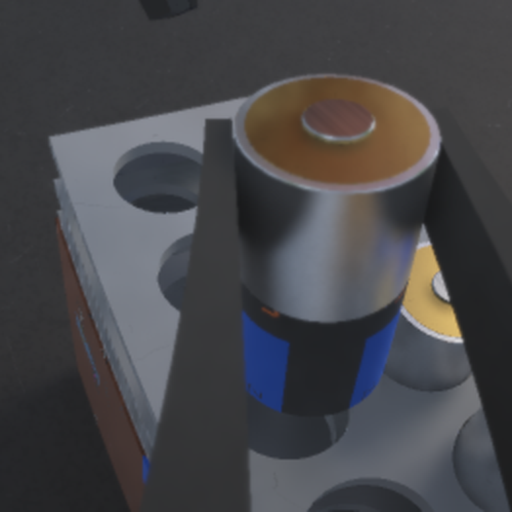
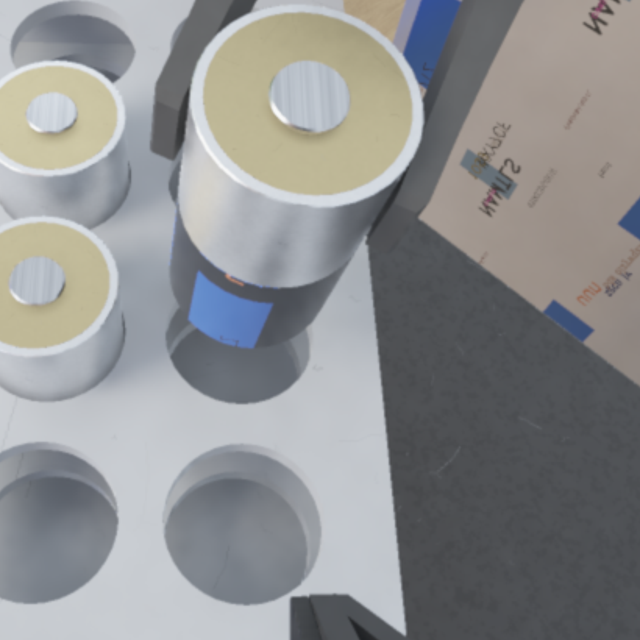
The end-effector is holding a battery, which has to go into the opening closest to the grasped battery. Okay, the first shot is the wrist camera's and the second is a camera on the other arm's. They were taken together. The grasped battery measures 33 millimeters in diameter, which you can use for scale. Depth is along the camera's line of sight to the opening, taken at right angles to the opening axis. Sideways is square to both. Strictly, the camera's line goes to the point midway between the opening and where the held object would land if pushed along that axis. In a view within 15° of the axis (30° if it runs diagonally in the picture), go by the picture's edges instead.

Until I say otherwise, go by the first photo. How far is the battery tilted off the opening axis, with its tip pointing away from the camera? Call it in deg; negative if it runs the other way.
-3
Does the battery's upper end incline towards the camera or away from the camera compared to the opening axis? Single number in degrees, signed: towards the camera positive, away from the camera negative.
-3
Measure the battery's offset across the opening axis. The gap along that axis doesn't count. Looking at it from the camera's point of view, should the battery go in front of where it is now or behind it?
behind
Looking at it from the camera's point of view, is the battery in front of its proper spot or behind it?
front
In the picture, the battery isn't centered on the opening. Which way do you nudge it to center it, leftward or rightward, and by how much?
Leftward, 1.3 mm
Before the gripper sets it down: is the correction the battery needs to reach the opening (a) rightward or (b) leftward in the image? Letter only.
b
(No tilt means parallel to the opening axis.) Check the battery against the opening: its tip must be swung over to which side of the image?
Left
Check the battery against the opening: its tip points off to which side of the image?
Right
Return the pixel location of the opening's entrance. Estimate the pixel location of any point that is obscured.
[286, 398]
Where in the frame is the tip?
[309, 354]
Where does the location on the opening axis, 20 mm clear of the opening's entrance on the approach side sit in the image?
[301, 359]
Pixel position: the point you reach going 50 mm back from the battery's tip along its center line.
[332, 178]
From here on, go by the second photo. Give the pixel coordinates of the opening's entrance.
[239, 335]
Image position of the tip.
[249, 272]
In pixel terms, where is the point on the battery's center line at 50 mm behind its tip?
[294, 142]
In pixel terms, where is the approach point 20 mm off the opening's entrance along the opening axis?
[246, 293]
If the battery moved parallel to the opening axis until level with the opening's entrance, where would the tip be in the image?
[239, 327]
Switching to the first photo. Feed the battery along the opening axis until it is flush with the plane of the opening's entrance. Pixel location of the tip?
[290, 405]
